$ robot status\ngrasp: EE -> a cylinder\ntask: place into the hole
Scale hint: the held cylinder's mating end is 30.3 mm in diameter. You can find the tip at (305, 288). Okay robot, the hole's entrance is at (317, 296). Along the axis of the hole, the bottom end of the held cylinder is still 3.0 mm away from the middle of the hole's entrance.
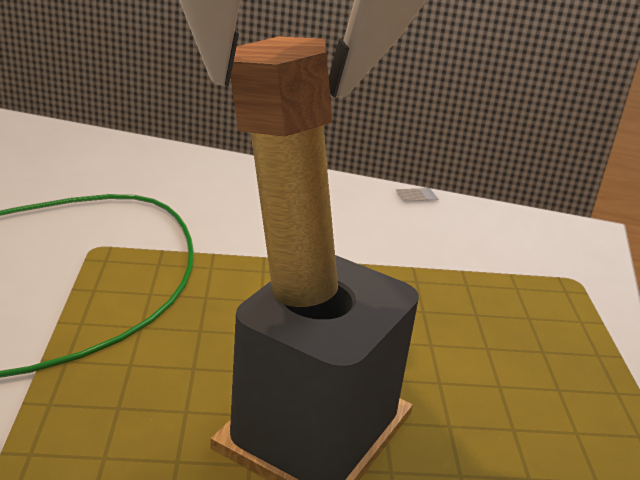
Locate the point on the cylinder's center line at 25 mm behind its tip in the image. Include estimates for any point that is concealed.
(299, 241)
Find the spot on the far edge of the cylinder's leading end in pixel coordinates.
(307, 272)
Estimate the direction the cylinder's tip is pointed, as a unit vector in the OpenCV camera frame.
[0.09, 0.87, 0.48]
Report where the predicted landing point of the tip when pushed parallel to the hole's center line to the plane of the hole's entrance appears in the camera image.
(304, 294)
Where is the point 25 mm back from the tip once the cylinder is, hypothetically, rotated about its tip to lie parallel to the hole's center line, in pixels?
(309, 242)
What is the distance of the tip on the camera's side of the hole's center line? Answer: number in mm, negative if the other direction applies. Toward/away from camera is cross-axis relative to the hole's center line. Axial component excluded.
-0.9
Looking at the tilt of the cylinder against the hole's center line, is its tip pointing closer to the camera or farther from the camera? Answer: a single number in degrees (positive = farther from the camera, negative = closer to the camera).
-2
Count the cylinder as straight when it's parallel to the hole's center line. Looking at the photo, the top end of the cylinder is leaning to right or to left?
left
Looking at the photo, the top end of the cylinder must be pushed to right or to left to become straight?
right
